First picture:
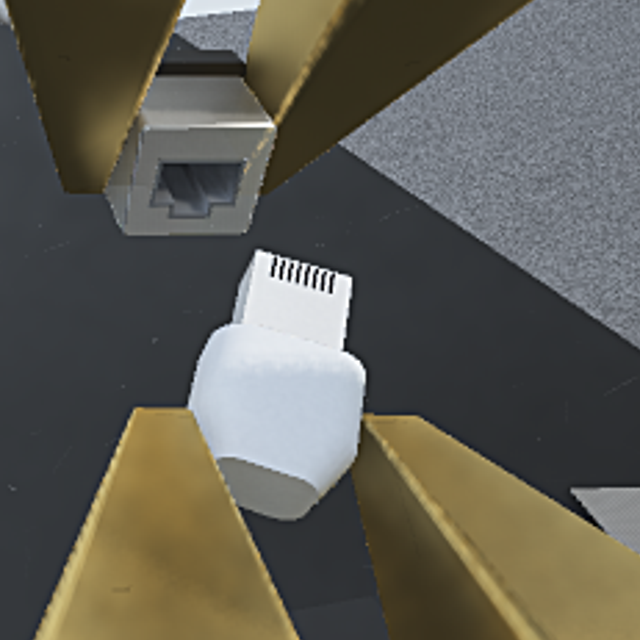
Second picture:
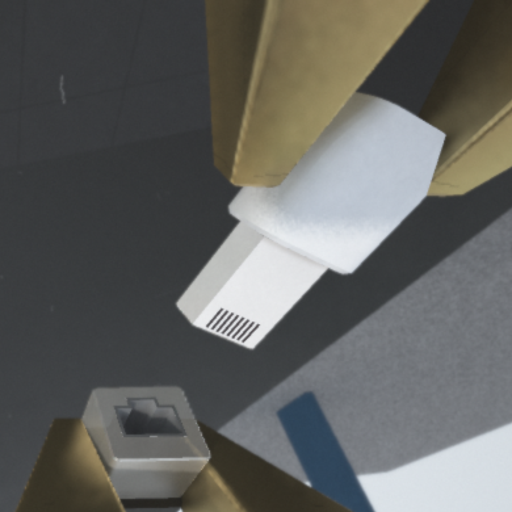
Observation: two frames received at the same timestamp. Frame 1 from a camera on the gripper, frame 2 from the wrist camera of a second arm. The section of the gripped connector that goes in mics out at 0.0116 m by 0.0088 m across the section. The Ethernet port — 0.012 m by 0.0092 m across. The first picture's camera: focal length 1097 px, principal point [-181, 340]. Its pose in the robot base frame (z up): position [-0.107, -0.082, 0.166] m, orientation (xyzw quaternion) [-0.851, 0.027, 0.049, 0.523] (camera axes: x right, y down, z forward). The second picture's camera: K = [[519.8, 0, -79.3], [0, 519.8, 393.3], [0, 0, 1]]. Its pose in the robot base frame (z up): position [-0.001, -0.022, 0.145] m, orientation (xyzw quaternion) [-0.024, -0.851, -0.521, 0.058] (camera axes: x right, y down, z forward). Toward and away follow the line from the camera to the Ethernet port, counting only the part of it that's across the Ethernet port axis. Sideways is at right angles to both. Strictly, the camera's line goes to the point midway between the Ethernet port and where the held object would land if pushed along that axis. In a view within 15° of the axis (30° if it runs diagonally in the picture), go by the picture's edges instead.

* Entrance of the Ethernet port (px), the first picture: [197, 183]
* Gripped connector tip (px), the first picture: [295, 279]
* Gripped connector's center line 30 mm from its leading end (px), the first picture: [261, 468]
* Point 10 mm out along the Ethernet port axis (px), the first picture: [216, 219]
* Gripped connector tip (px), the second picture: [212, 326]
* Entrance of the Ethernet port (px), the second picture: [149, 420]
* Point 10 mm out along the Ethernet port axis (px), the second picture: [165, 390]
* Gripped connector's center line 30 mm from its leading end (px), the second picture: [375, 136]
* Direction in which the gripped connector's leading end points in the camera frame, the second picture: [-0.38, 0.74, 0.56]
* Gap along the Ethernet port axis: 32.2 mm
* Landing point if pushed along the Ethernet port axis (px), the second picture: [147, 441]
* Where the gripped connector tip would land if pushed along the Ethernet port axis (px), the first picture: [218, 151]

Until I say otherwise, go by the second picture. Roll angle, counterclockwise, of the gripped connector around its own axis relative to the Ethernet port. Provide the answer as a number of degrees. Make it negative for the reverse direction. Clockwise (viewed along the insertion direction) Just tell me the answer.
-4

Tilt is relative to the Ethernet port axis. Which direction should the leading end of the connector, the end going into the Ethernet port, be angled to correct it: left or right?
right

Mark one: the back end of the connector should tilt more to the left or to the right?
left

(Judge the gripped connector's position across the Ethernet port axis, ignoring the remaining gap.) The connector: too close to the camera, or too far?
Too close

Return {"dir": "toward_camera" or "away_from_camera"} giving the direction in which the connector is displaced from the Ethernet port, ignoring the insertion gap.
{"dir": "toward_camera"}

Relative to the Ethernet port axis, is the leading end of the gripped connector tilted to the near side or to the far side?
Near side
